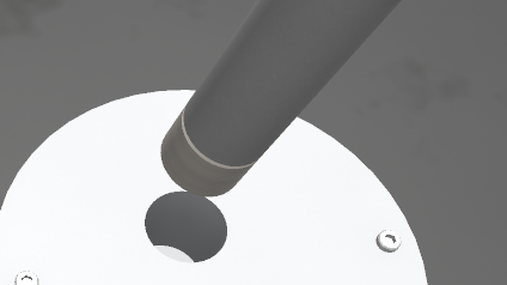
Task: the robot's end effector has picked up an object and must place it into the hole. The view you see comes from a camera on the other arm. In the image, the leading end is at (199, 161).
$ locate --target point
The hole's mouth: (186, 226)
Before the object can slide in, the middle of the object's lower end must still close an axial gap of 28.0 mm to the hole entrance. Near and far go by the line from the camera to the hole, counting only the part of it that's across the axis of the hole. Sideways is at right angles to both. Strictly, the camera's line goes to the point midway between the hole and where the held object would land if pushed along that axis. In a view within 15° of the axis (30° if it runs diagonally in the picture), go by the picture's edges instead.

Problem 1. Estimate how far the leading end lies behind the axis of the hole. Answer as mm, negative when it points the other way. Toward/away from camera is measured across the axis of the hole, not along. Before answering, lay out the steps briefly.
Leading end at (199, 161), hole at (186, 226)
Gap along the axis ≈ 28.0 mm
Pushed straight in, it lands at (172, 226)
Its miss has a component of 5.2 px toward the viewer
Scale that way ≈ 3.37 px/mm
Offset = 5.2 / 3.37 = 1.5 mm
Final answer: -1.5
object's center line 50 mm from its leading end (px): (314, 14)
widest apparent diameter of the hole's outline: 84 px
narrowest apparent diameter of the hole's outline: 69 px
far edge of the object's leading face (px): (211, 133)
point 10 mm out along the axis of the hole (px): (195, 204)
